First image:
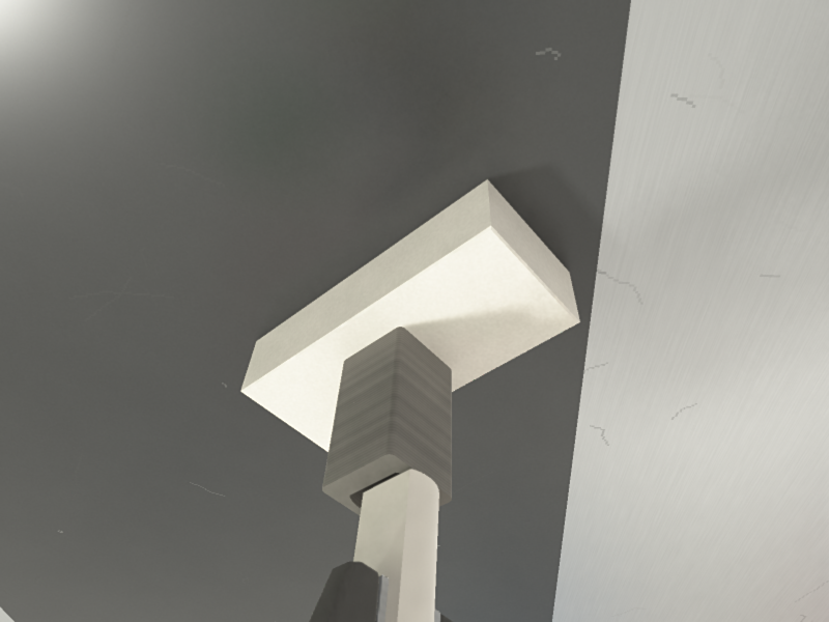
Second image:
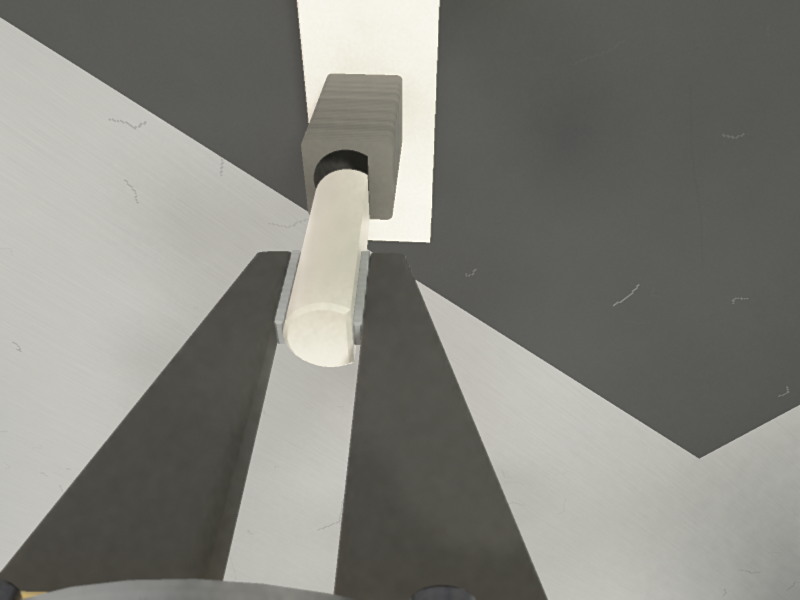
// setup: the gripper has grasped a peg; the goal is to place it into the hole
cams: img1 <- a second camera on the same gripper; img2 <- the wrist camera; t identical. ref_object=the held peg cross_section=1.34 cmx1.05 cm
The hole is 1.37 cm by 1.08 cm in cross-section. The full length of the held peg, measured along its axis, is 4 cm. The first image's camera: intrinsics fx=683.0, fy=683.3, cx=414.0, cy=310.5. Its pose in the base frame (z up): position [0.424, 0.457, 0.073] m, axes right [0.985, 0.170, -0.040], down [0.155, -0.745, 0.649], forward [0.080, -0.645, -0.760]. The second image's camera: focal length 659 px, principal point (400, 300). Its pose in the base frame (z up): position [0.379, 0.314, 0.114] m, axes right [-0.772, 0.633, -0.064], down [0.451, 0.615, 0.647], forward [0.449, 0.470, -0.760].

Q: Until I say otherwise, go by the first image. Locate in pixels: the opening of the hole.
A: (387, 494)

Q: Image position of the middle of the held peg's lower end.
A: (401, 488)

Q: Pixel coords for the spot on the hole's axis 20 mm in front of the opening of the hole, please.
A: (377, 604)

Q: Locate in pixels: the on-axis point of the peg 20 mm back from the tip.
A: (391, 597)

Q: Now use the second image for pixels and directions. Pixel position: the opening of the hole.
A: (348, 181)

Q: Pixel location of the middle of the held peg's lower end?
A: (349, 197)

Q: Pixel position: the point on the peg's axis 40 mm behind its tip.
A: (326, 338)

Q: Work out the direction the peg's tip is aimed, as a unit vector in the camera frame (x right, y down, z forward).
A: [0.03, -0.65, 0.76]

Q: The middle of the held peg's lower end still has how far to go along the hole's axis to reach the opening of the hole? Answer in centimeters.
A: 0.0 cm

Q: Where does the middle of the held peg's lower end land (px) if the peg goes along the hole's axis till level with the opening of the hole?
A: (349, 196)

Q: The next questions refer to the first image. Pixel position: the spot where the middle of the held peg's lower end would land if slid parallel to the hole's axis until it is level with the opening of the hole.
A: (401, 487)

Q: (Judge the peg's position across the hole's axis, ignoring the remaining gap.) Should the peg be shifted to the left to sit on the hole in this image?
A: Yes

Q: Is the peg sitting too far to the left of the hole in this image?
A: No

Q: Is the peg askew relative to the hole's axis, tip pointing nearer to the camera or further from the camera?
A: Further

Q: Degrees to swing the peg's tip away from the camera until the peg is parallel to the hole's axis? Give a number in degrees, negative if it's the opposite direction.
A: -2

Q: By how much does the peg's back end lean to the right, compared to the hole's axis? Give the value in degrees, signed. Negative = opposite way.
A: -1

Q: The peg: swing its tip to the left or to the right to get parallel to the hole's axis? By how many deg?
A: Left, 1 degree

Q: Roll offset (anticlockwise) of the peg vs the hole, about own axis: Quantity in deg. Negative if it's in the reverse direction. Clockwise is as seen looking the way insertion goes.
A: 0

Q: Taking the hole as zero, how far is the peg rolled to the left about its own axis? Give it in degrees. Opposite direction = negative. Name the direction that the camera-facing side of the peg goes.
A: 0

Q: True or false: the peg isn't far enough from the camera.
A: True

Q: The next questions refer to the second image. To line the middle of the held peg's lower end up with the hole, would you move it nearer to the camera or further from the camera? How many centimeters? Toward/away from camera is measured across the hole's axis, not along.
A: Nearer, 0.3 cm

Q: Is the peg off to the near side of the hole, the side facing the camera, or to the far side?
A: far

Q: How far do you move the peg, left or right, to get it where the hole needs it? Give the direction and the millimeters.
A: 1 mm left

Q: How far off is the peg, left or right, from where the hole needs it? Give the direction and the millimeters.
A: 1 mm right
